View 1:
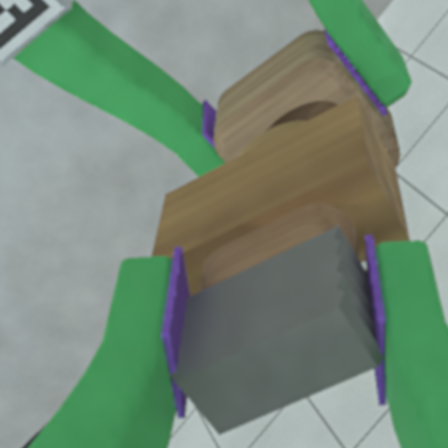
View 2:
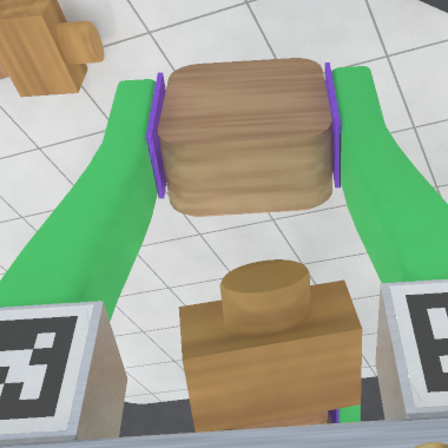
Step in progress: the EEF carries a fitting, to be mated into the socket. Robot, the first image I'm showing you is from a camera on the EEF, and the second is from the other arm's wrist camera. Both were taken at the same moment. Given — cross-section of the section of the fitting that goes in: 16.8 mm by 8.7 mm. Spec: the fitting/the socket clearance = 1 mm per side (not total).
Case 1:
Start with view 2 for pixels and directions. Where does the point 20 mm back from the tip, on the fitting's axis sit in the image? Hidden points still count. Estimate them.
(270, 350)

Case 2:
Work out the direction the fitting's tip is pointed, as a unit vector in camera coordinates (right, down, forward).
[-0.05, -0.85, -0.52]

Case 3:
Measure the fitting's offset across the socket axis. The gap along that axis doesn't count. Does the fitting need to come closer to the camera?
No.

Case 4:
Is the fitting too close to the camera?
Yes.

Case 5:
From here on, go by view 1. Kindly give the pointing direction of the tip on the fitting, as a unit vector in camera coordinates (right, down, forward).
[-0.04, -0.60, 0.80]

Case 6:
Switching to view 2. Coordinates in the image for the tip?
(264, 275)

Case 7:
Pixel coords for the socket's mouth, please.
(256, 183)

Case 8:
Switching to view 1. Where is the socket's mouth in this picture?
(299, 137)

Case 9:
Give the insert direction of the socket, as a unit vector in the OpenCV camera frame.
[-0.05, -0.61, 0.79]

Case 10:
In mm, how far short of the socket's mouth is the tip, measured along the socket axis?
16.3 mm

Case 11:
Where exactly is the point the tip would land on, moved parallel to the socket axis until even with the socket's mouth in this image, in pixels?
(279, 108)

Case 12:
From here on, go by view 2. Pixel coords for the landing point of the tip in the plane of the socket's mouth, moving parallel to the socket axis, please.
(258, 206)

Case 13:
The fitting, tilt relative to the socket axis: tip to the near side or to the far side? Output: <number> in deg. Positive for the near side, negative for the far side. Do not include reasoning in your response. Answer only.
-1

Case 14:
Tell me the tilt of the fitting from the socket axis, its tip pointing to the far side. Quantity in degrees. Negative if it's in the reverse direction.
+1

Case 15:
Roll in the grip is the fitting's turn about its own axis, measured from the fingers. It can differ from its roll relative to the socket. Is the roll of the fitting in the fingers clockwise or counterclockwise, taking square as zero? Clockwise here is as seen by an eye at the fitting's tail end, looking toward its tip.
counterclockwise

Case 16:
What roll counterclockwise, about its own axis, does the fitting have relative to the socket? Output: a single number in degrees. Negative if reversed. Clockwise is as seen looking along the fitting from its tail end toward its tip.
-8

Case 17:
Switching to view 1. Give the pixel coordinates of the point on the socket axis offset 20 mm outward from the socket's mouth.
(302, 190)

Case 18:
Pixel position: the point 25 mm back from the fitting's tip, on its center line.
(279, 226)

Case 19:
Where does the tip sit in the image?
(280, 150)

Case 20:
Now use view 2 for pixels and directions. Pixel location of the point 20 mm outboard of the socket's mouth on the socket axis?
(263, 265)

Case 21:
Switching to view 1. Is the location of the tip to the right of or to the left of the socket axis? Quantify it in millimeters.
3.4 mm left

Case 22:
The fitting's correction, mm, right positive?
3.4 mm
